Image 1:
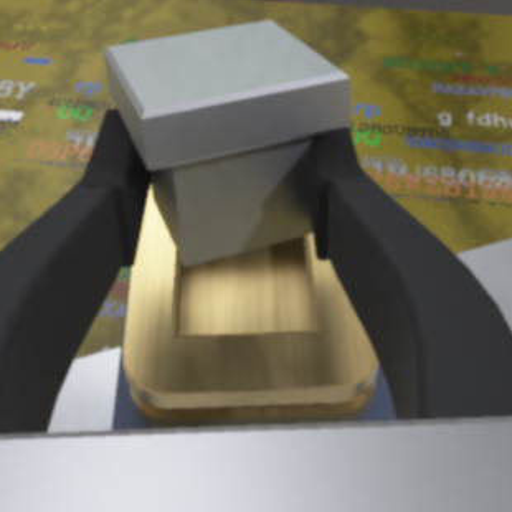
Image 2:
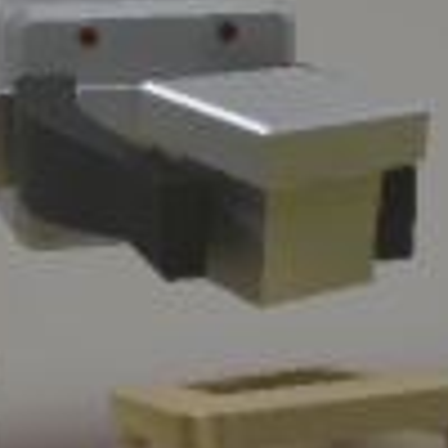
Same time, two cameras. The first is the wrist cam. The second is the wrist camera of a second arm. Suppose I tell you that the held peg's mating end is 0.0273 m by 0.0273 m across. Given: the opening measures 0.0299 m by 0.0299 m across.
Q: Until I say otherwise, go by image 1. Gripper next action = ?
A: Tilt the held peg's tail end 20° toward the viewer, pivoting on its bottom. Turn it 19° clockwise, as seen from its tail end. Move the held peg 2.0 mm to the right. Then slide it straight in.
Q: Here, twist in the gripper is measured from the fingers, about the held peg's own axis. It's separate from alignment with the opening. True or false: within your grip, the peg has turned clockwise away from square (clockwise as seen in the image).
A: False
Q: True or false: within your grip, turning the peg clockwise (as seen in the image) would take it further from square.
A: False
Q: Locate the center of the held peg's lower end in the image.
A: [230, 215]
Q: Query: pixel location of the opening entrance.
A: [243, 270]
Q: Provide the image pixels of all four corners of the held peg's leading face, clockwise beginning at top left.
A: [152, 199], [267, 173], [315, 232], [184, 267]
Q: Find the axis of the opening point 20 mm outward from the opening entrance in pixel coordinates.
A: [239, 217]
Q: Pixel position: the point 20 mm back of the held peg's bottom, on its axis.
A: [222, 129]
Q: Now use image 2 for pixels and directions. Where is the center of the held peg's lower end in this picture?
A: [273, 273]
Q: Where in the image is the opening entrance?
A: [272, 380]
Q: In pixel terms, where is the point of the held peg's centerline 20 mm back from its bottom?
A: [279, 173]
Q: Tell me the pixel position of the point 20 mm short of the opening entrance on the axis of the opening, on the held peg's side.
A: [263, 278]
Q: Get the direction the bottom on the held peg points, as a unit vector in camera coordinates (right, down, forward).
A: [-0.05, 0.92, 0.38]
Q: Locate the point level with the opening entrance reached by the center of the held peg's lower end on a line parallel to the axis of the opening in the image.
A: [282, 379]
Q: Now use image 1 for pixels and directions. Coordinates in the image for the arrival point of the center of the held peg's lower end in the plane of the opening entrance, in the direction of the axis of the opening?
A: [234, 271]
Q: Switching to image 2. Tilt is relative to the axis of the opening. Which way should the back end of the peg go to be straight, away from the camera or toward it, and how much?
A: Away from the camera, 19 degrees.
